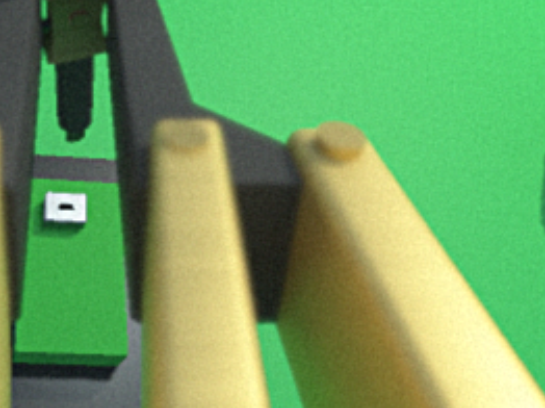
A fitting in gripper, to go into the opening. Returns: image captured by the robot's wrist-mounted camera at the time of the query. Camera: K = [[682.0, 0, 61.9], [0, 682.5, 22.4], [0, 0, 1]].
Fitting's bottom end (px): (74, 141)
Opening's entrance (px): (66, 206)
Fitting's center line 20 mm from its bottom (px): (74, 96)
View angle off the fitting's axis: 28 degrees
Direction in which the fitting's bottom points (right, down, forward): [0.02, 0.62, 0.79]
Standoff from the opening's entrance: 47.9 mm
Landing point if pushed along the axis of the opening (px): (52, 218)
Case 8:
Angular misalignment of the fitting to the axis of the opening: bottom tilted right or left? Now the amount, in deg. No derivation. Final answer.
8 degrees right
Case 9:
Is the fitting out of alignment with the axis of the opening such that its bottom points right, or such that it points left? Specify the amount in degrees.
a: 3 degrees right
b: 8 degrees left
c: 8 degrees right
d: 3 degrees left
c
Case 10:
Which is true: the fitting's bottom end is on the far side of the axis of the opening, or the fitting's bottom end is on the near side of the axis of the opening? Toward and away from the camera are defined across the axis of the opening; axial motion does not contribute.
Near side
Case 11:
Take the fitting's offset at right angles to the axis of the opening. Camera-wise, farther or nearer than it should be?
Nearer
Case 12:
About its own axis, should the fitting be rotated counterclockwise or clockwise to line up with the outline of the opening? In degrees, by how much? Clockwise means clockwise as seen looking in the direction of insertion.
Unclear from this view: probably between 33 degrees clockwise and 1 degree clockwise. I'd look again from closer, or from another side.
